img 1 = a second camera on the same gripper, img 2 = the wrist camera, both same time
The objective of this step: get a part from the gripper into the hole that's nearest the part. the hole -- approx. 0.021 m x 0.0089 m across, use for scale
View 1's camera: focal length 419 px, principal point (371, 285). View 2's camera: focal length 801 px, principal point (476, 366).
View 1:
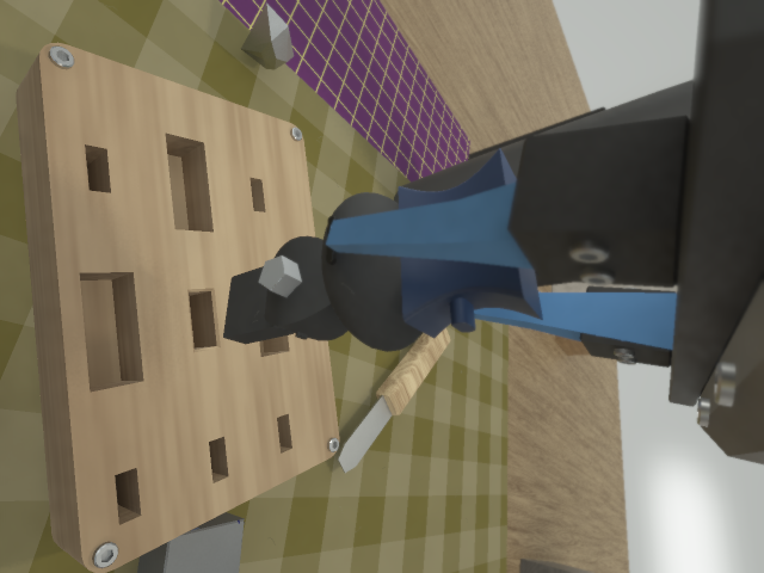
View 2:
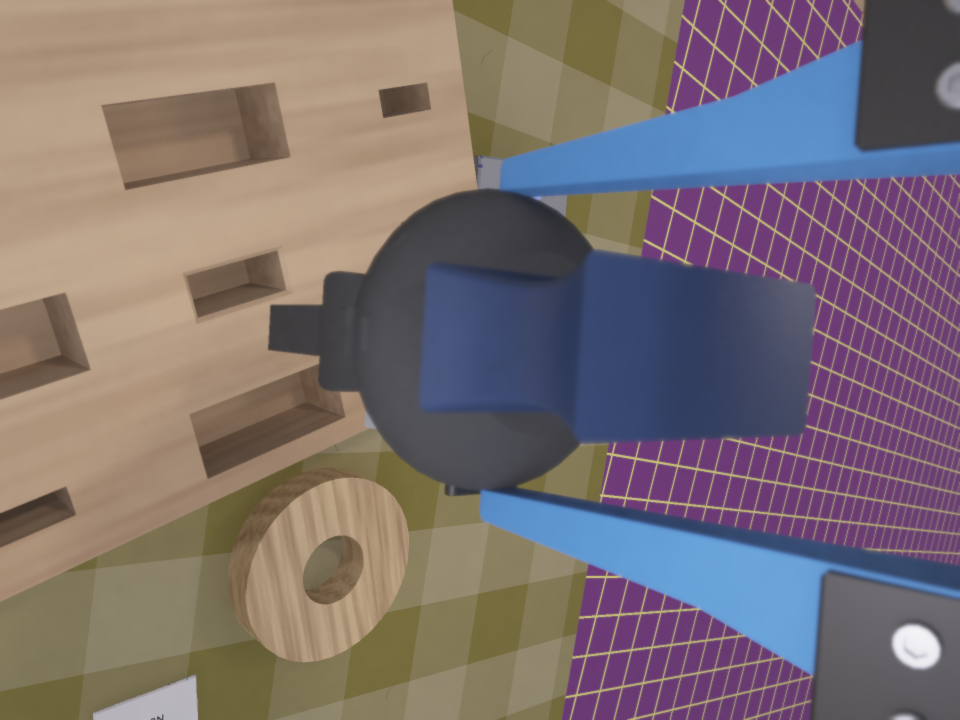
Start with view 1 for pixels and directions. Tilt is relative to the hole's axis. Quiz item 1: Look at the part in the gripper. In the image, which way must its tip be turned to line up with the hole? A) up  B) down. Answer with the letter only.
A
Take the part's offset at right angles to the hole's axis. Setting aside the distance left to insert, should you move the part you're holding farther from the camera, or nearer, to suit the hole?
Farther
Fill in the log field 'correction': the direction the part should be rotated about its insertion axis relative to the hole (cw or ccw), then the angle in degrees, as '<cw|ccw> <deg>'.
ccw 20.5
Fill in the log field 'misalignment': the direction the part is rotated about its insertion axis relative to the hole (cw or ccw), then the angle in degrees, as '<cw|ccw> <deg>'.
cw 20.5
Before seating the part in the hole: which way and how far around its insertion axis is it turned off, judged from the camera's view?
clockwise 20.5°
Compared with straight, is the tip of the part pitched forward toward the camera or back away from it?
The tip is pitched forward toward the camera.
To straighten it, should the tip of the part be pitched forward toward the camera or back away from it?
The tip should be pitched back away from the camera.
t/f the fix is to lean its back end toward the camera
true
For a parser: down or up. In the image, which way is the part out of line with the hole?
up
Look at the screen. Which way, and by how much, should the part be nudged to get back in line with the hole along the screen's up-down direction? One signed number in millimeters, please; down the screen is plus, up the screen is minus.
+1 mm
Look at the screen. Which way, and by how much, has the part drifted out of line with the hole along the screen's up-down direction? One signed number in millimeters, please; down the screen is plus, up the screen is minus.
-1 mm
